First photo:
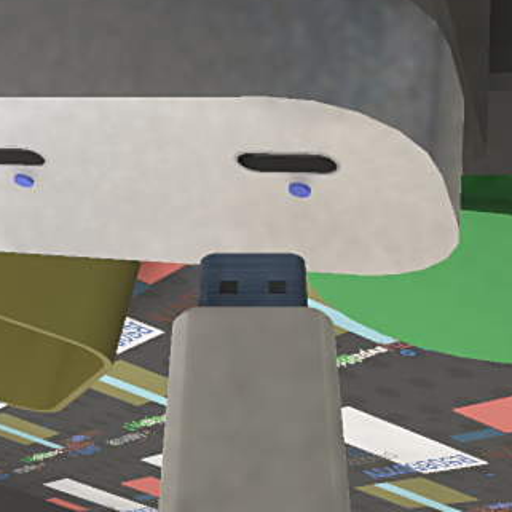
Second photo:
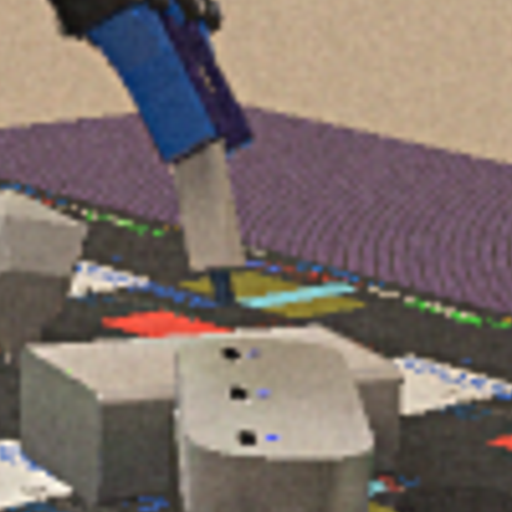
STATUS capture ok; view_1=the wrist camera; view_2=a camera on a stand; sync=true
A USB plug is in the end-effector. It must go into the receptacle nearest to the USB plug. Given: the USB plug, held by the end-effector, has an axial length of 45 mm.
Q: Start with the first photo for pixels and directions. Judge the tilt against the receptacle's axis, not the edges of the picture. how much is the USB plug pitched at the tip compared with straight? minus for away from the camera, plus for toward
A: -18°
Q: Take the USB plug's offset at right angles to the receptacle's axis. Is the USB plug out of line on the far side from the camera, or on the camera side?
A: On the camera side, 1.1 mm.
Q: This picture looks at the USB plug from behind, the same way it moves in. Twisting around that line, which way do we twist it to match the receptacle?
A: Counterclockwise.
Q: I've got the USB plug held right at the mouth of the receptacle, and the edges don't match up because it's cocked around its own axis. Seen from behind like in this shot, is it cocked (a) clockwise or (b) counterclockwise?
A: a
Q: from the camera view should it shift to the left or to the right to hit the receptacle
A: to the right
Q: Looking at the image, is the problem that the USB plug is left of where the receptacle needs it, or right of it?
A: It's left of it.
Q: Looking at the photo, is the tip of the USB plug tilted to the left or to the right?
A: To the left.
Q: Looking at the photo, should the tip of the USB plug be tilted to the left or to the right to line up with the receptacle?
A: To the right.
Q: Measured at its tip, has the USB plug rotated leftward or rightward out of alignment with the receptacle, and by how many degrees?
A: Leftward, 10°
